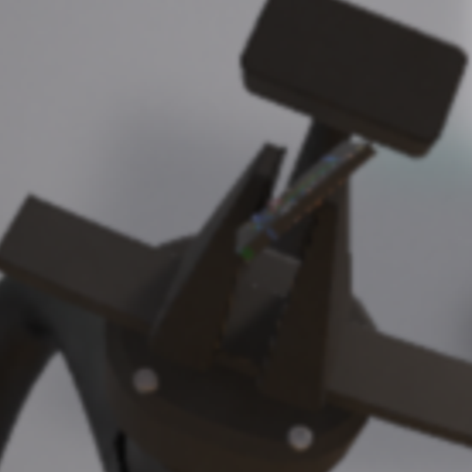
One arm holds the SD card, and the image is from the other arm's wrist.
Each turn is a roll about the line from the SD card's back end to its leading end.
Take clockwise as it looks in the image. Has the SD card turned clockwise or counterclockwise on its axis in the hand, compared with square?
Clockwise
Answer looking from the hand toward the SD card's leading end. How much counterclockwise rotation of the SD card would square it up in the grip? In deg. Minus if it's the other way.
-29.6
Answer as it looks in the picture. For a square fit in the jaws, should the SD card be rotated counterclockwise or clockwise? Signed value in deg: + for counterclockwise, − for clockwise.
29.6
